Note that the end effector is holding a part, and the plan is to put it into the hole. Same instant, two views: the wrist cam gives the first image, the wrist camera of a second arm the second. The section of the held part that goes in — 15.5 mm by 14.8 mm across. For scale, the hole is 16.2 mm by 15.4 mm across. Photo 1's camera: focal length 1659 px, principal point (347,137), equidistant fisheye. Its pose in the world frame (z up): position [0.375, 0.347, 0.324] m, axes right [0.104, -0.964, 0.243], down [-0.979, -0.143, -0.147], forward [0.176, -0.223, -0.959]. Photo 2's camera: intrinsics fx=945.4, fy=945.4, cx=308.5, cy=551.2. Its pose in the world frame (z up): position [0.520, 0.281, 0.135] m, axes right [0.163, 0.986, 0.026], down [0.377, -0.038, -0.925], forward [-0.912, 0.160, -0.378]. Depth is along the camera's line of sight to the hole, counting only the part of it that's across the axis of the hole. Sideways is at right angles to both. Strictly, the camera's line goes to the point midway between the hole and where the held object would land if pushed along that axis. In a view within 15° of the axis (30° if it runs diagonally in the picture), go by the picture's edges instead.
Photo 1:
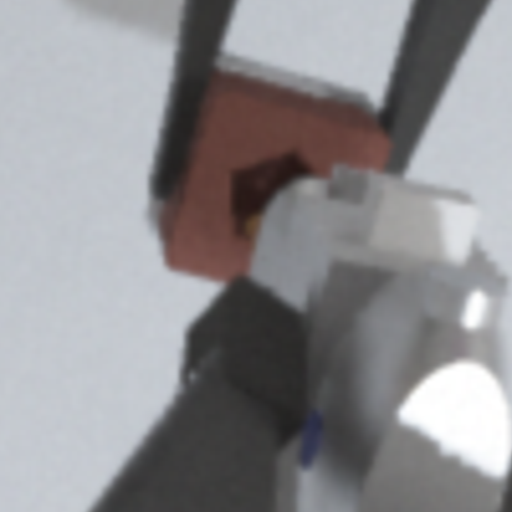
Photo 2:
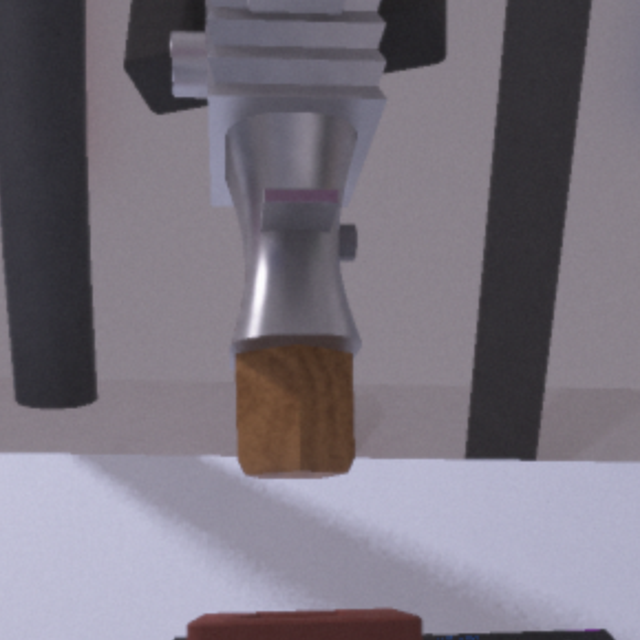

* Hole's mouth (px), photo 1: (277,204)
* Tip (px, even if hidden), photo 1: (295,244)
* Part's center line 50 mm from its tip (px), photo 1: (359,374)
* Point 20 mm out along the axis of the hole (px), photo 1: (295,246)
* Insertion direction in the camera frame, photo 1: [-0.17, -0.26, 0.95]
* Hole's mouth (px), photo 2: (301,614)
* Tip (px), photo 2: (295,475)
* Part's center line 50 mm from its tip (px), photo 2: (286,102)
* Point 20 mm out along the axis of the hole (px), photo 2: (297,465)
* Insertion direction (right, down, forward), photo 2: [0.03, 1.00, -0.02]
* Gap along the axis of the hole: 19 mm
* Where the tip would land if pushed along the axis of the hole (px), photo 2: (299,614)
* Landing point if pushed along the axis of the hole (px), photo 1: (278,204)
